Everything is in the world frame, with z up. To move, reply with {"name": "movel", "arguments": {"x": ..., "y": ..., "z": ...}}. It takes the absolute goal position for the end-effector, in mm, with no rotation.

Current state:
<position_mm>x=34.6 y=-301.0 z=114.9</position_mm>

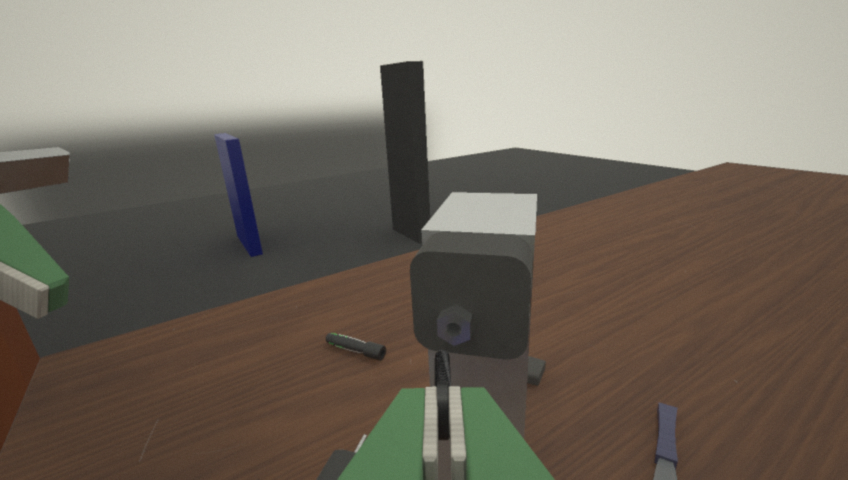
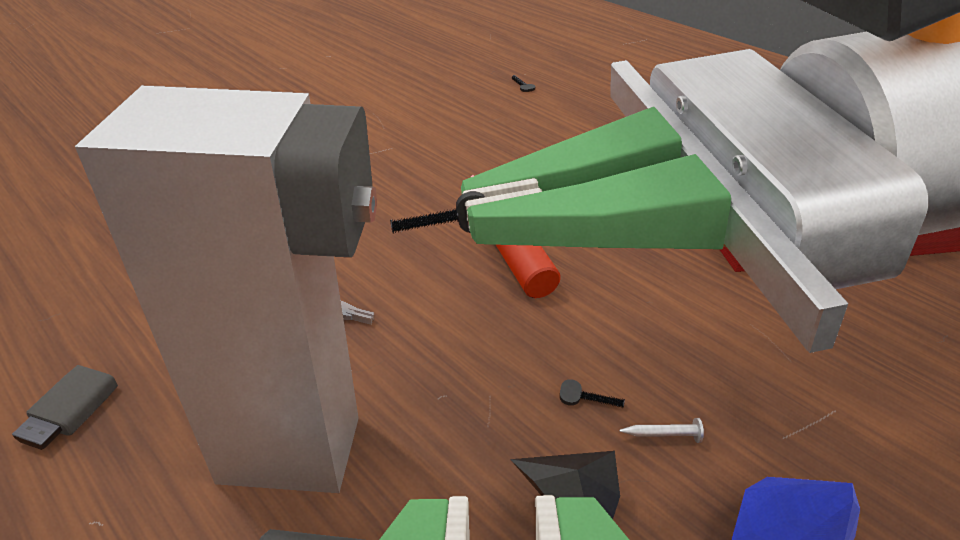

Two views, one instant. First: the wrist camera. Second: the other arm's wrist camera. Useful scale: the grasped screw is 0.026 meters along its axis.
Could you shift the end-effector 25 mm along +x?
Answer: {"name": "movel", "arguments": {"x": 59.6, "y": -301.0, "z": 114.9}}
